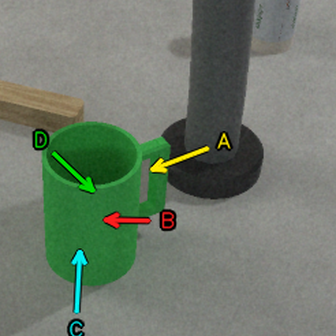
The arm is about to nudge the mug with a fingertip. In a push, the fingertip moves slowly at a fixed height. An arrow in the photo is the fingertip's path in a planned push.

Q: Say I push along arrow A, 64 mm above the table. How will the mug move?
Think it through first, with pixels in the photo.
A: The push goes from (207, 148) to (152, 169).
In the photo, it goes mostly left.
The center of mass is at (98, 207). Projected to the push's height, it's at (99, 189).
The push's line passes through the center of mass.
Pushing left, through the center of mass, slides it with almost no turn.
Answer: It slides along with almost no turn.
